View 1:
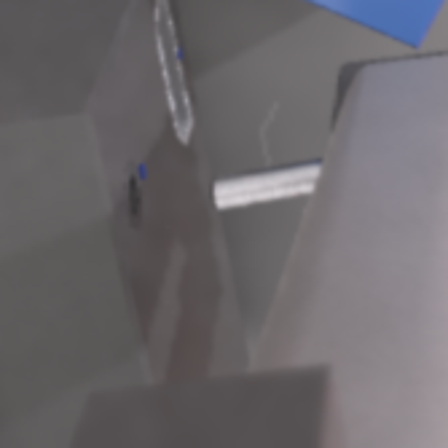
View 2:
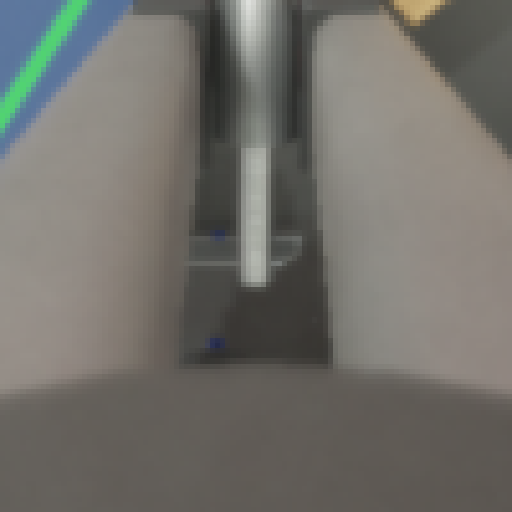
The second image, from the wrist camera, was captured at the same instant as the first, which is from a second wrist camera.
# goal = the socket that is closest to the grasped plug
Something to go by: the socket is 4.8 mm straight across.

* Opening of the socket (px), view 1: (133, 195)
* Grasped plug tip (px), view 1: (211, 194)
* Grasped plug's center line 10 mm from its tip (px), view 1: (291, 179)
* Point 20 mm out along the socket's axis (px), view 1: (298, 171)
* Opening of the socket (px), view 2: (215, 365)
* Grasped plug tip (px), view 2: (255, 283)
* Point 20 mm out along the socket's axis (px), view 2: (213, 207)
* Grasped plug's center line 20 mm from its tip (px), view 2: (255, 119)
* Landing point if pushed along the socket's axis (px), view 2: (255, 342)
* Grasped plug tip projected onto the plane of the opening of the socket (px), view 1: (148, 203)

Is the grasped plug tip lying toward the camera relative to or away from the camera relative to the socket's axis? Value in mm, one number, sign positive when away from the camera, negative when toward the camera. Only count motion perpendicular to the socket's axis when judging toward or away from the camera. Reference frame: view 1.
7.1

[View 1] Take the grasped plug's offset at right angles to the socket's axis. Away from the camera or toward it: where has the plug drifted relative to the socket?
Away from it
